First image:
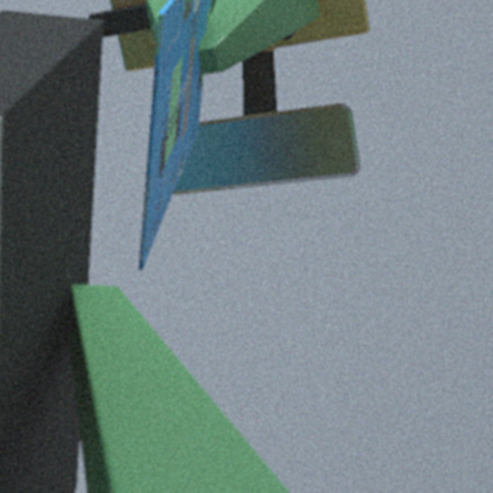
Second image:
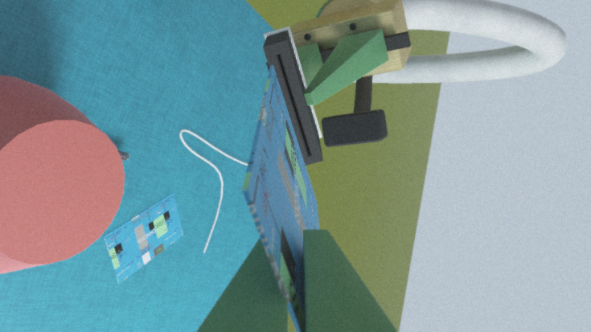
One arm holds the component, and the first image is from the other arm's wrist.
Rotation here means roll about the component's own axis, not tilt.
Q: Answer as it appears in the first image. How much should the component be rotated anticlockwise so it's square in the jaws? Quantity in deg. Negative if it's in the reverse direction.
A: +16.3
